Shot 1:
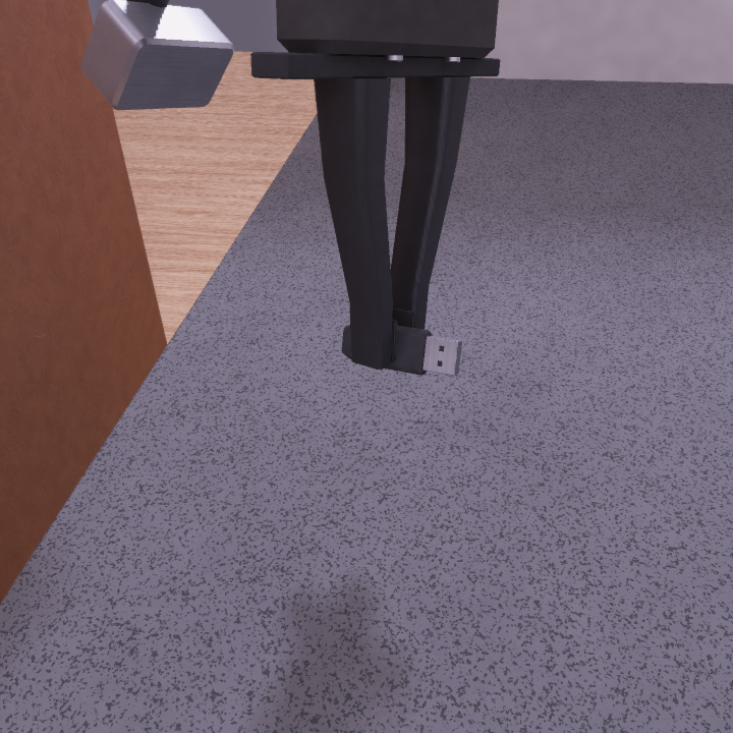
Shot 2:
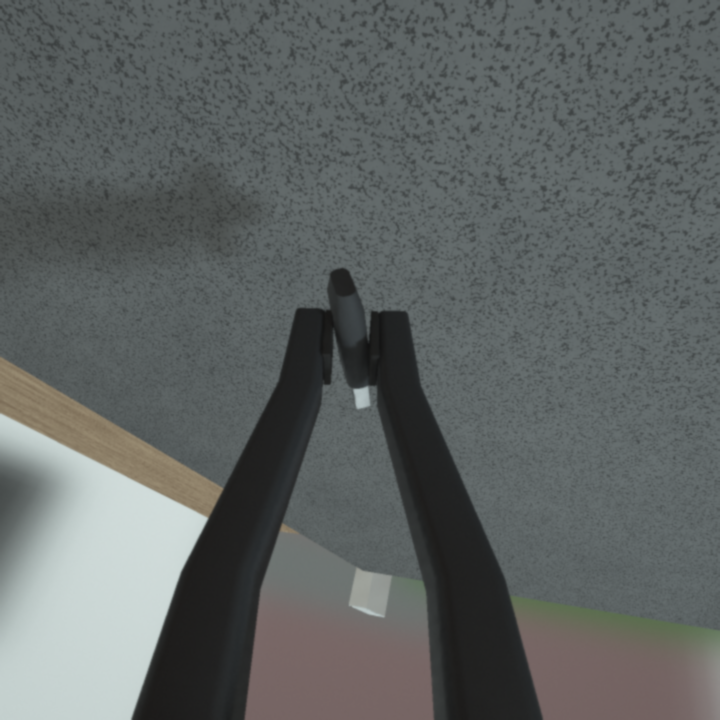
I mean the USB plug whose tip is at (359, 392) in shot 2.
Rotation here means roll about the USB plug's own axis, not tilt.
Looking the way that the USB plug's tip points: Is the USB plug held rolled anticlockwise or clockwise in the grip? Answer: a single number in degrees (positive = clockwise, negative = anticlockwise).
-15
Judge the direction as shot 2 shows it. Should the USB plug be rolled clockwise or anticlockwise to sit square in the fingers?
Clockwise
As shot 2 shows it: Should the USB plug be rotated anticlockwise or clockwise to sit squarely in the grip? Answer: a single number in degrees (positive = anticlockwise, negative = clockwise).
-15
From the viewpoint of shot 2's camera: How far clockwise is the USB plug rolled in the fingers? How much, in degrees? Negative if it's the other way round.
-15
